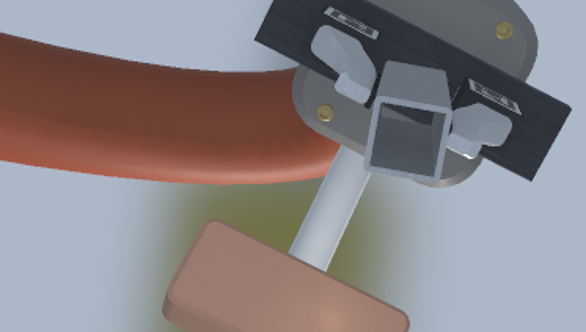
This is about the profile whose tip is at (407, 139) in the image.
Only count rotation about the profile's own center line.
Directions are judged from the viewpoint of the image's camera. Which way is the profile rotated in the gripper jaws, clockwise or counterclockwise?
Counterclockwise

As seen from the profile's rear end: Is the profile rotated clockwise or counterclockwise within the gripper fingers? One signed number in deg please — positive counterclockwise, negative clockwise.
-17

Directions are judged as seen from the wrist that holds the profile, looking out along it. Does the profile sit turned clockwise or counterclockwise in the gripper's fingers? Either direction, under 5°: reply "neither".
Clockwise

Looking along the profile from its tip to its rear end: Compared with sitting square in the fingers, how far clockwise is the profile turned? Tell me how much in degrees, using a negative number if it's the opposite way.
-17

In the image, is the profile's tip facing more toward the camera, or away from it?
Toward
